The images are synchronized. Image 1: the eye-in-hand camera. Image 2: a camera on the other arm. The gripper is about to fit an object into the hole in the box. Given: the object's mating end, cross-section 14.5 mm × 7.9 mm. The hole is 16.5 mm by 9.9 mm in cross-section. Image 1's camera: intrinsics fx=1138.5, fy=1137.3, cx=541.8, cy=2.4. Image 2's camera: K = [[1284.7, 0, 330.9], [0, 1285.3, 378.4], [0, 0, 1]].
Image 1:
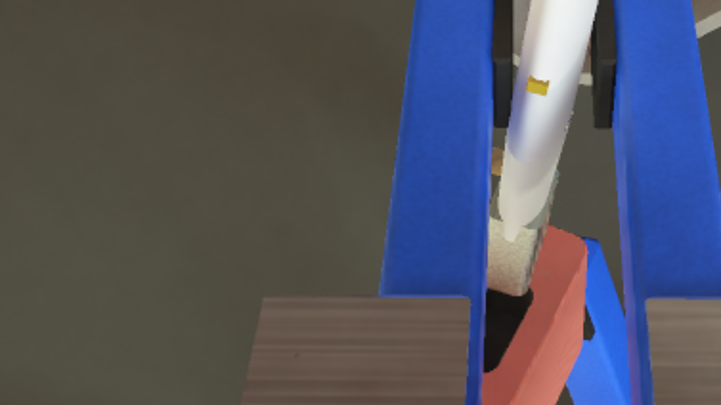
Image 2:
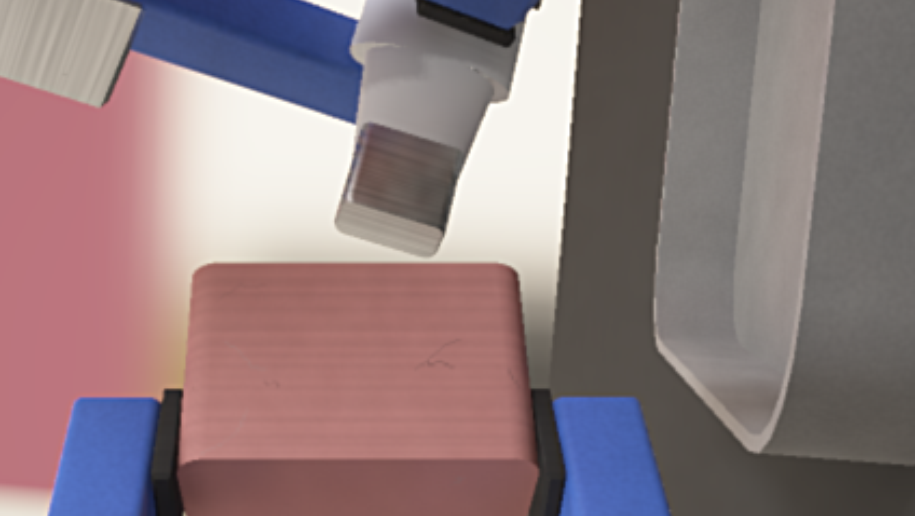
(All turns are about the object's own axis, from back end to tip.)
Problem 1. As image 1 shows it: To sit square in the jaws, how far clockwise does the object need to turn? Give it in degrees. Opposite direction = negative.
-13
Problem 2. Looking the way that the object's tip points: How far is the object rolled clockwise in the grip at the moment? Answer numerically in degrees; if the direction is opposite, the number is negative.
13
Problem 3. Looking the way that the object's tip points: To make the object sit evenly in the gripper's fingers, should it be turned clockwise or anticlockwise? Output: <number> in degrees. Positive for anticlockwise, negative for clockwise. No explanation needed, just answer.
13
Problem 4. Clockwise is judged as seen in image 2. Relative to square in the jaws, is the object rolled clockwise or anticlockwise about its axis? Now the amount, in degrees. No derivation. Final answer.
Anticlockwise, 13°
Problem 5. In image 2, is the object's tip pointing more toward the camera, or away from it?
Toward
